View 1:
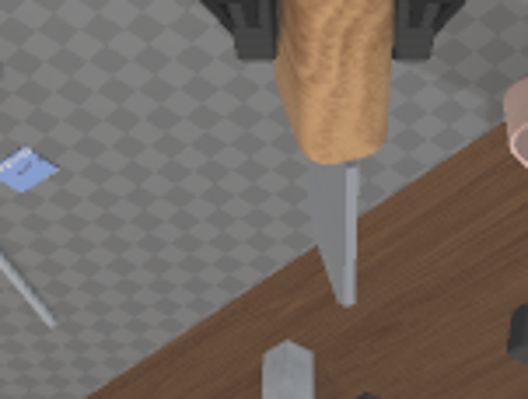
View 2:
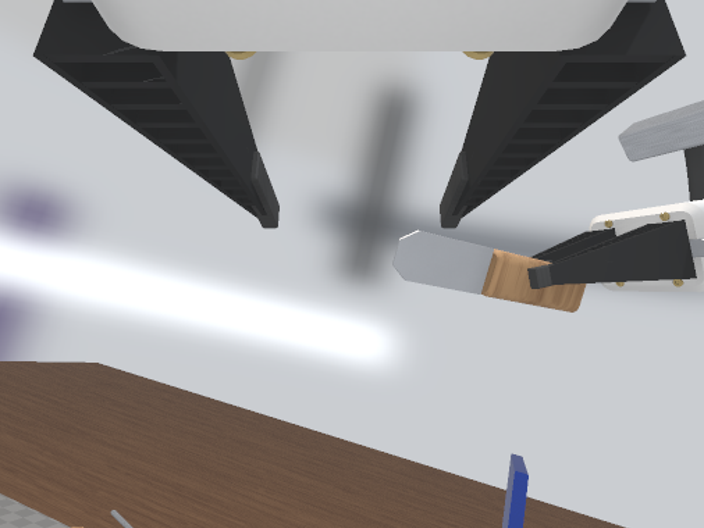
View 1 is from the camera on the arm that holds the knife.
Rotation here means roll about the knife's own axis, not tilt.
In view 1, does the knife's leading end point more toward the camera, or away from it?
away

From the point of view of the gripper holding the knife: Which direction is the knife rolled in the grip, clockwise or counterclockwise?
counterclockwise
